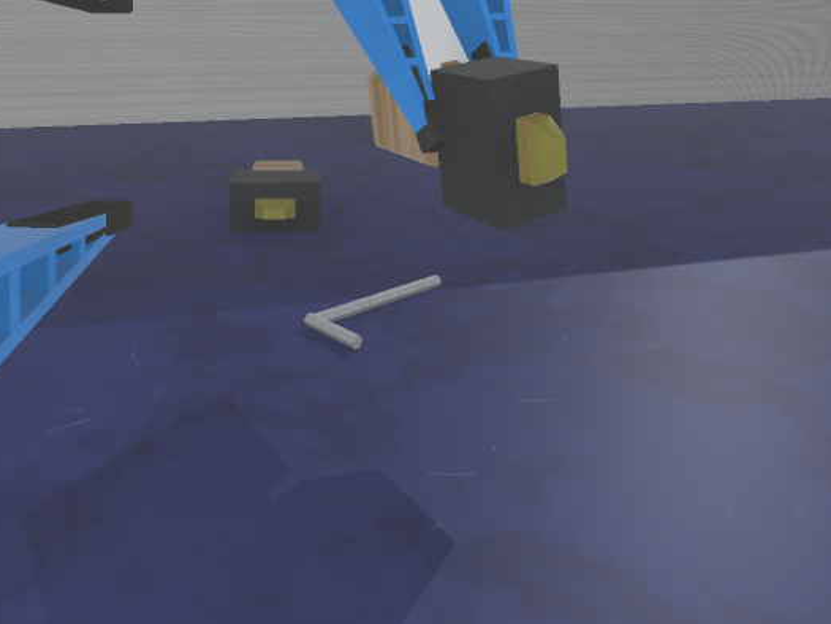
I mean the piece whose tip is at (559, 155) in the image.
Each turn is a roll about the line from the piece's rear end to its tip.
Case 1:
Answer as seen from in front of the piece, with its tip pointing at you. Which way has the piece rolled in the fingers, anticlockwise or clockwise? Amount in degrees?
Anticlockwise, 7 degrees
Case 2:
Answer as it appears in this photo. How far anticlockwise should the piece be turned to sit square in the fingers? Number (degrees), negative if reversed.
-7
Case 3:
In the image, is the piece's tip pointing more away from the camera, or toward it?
Toward
